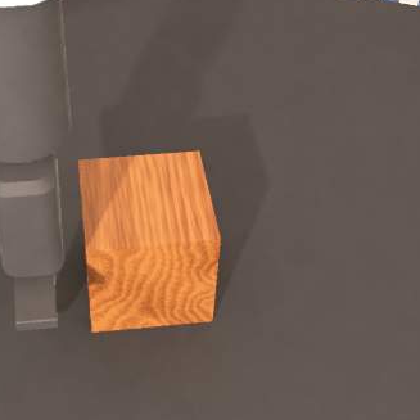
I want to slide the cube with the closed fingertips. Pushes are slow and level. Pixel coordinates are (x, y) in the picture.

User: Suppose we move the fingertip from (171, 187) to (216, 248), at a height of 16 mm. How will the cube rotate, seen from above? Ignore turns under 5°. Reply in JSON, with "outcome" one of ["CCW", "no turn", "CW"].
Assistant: {"outcome": "CW"}
